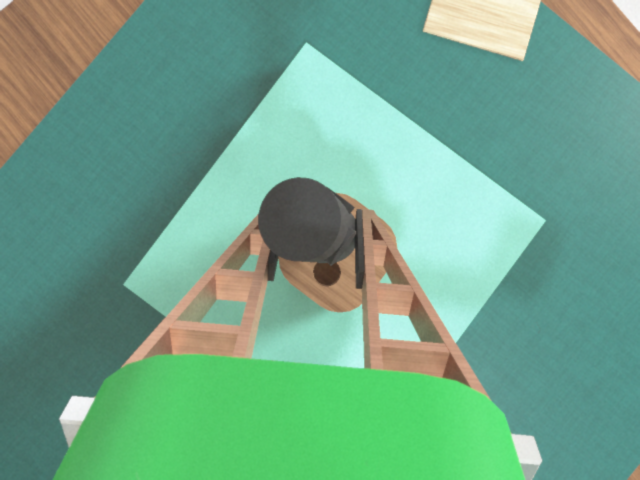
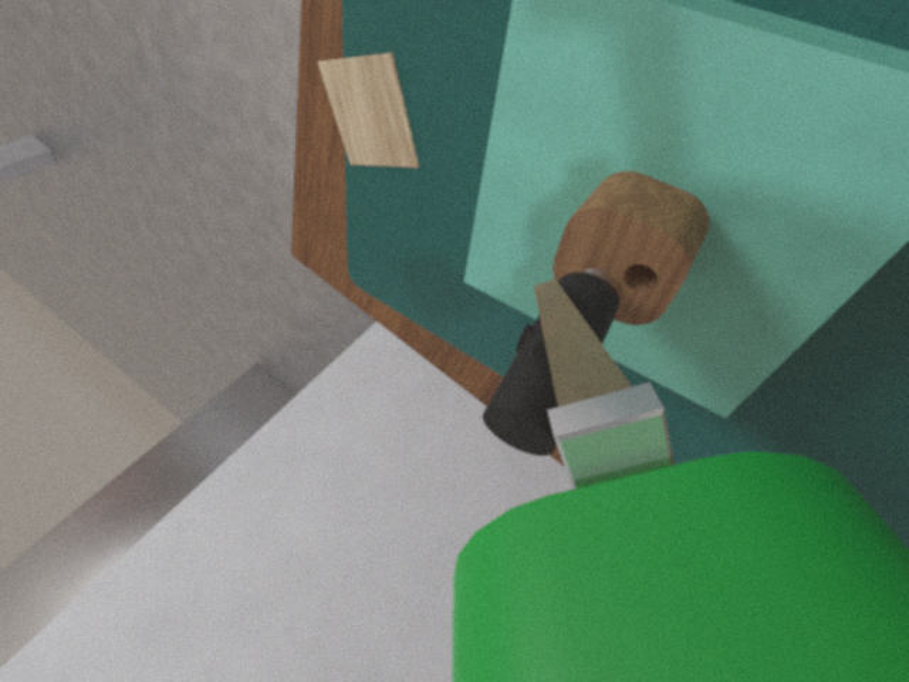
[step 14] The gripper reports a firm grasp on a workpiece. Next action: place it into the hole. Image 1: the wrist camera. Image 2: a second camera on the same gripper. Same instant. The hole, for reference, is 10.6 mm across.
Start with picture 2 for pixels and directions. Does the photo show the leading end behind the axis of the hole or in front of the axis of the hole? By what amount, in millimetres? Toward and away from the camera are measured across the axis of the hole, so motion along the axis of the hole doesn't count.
7.9 mm behind

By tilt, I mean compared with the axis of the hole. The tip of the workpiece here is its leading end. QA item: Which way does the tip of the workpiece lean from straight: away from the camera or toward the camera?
The tip leans 8° toward the camera.

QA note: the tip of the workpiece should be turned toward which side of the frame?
Right

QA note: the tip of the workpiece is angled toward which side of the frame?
Left
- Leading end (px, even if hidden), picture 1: (332, 234)
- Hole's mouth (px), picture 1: (326, 272)
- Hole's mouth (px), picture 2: (640, 278)
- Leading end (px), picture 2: (596, 278)
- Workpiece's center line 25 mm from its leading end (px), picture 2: (568, 332)
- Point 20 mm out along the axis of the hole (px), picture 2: (619, 314)
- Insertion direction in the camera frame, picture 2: [0.54, -0.60, 0.59]
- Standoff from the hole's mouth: 1.2 mm
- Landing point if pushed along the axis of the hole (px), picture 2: (597, 277)
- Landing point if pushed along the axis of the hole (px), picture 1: (332, 235)

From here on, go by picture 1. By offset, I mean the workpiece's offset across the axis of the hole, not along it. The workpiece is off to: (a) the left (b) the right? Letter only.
b
